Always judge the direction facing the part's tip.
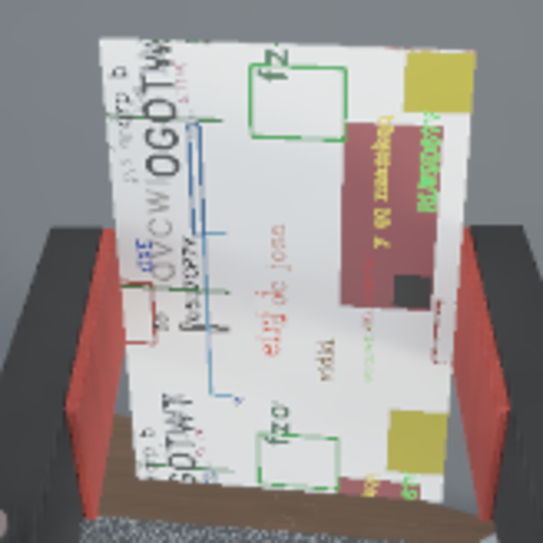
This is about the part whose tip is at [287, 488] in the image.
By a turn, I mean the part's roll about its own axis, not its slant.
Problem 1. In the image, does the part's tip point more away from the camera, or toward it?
Away

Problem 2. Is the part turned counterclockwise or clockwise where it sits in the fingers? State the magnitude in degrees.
6 degrees counterclockwise

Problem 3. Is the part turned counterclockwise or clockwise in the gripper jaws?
Counterclockwise
